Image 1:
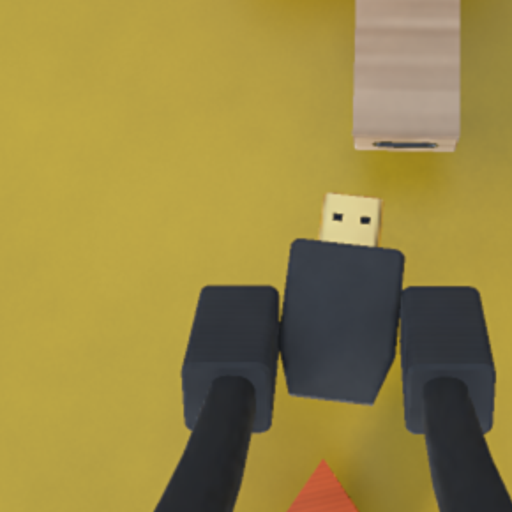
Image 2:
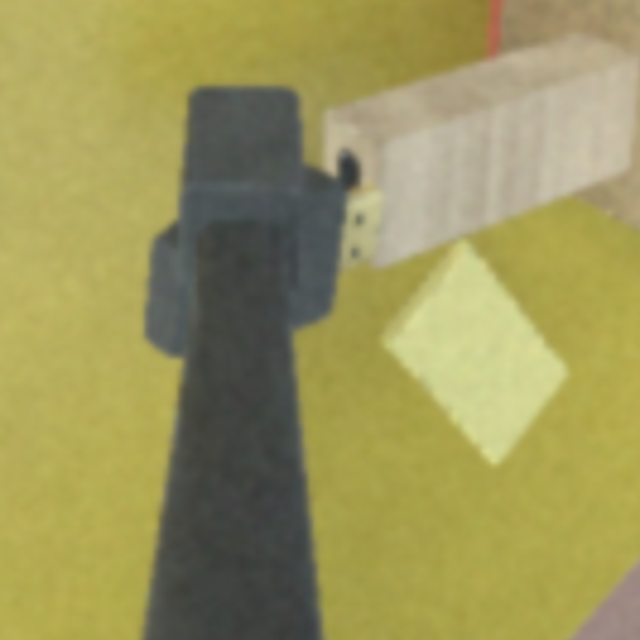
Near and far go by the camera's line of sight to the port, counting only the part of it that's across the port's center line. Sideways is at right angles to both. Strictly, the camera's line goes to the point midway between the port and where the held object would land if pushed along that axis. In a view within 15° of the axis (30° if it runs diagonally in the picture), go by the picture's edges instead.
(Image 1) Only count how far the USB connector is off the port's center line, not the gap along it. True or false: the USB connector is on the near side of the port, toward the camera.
True
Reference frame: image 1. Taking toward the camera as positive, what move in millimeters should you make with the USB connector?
-15.8 mm
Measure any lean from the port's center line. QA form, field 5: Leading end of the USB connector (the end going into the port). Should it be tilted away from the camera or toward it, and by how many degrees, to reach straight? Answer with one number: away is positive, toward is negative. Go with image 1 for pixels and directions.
-6°
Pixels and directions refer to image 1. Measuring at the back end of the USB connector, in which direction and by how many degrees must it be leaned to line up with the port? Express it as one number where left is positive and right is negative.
-5°
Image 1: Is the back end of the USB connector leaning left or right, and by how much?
Left, 5°
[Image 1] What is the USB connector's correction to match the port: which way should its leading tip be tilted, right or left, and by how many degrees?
Left, 5 degrees
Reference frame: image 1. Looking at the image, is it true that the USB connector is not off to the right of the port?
Yes
